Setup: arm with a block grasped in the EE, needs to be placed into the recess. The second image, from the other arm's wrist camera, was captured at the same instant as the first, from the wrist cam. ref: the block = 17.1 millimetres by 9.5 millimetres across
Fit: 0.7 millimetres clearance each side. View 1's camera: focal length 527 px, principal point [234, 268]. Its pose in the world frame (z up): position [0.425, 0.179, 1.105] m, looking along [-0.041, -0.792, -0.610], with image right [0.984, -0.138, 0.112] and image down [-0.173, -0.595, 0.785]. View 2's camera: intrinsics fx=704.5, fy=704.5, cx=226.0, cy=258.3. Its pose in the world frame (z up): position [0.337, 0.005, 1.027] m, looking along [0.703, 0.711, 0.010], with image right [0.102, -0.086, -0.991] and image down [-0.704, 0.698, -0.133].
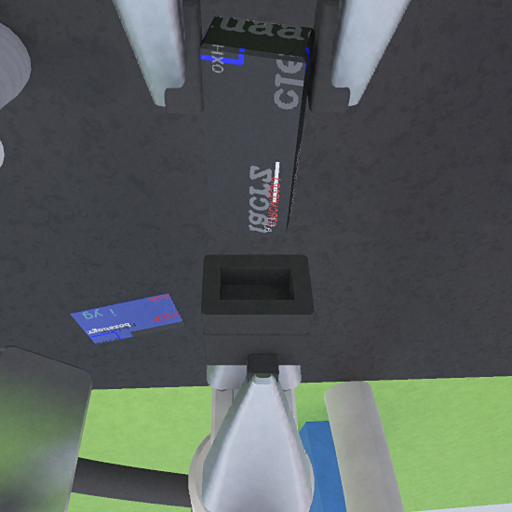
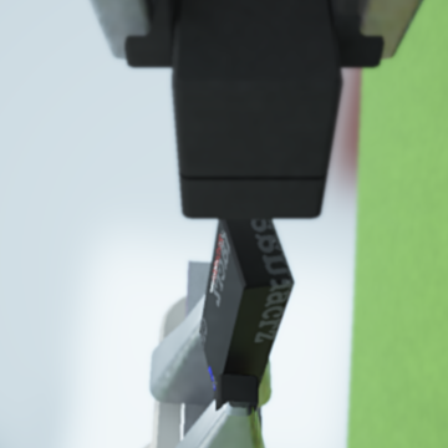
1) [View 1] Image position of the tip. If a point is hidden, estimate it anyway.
[252, 215]
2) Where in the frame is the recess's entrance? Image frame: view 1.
[256, 283]
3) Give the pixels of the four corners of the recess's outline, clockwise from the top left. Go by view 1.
[220, 267], [291, 267], [294, 299], [220, 299]
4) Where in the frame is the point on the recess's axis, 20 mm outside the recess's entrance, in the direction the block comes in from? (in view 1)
[259, 226]
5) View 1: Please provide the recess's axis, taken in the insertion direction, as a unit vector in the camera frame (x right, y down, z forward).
[0.00, 0.67, 0.74]
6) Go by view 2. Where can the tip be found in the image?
[256, 244]
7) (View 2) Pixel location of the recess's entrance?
[249, 149]
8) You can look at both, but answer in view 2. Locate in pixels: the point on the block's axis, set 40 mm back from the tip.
[229, 355]
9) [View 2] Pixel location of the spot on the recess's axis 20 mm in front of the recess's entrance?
[246, 231]
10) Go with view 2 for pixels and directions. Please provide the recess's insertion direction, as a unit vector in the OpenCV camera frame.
[0.00, -0.59, -0.80]
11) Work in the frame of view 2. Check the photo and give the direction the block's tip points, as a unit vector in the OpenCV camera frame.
[0.12, -0.59, -0.80]
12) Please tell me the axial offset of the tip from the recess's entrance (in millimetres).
21.7 mm
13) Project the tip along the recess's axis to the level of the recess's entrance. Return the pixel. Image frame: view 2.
[261, 157]
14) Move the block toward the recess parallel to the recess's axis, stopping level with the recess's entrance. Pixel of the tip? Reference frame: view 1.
[249, 277]
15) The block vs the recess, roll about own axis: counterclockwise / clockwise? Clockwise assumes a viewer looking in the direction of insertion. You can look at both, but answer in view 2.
clockwise
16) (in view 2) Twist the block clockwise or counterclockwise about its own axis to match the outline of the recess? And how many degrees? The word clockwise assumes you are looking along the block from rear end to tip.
counterclockwise, 14.0°
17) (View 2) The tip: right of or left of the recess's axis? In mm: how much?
right, 1.8 mm
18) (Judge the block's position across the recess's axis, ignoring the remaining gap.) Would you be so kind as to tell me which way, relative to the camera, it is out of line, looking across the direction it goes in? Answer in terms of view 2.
Toward the camera
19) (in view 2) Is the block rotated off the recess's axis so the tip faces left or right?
right
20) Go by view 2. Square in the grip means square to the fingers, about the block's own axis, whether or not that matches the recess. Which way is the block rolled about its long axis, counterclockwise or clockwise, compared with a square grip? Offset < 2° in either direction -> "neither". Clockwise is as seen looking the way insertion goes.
clockwise
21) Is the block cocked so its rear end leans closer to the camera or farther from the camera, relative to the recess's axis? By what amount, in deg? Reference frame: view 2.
closer, 0.7°
